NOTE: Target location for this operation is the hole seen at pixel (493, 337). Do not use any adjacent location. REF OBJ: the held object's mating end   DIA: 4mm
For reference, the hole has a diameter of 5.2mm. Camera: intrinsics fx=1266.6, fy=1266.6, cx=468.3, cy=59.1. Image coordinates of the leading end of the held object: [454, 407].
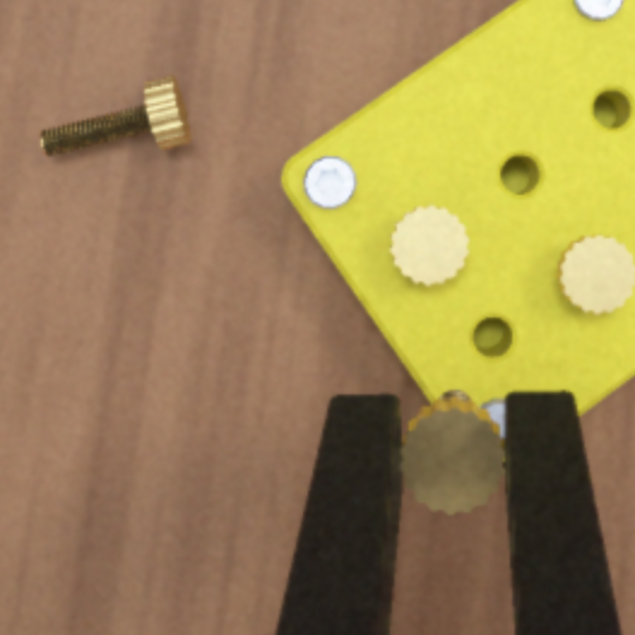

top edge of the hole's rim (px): [493, 317]
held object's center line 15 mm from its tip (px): [453, 449]
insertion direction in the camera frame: [-0.08, 0.09, 0.99]
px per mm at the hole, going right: 7.7
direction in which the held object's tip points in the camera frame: [0.00, 0.02, 1.00]
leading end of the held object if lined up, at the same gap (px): [522, 373]
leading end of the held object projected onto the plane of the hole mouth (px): [437, 365]
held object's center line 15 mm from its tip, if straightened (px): [466, 436]
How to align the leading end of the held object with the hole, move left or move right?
right
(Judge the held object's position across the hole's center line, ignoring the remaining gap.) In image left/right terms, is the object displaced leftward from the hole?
Yes
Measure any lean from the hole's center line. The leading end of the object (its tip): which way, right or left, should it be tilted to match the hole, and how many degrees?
Left, 4.8°
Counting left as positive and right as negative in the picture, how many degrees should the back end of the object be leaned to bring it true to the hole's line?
-4.8°
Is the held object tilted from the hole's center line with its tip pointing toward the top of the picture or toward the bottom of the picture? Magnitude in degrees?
up, 4.5 deg
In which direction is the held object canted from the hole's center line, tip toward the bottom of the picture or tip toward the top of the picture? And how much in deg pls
up, 4.5 deg
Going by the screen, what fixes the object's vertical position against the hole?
Bring it higher
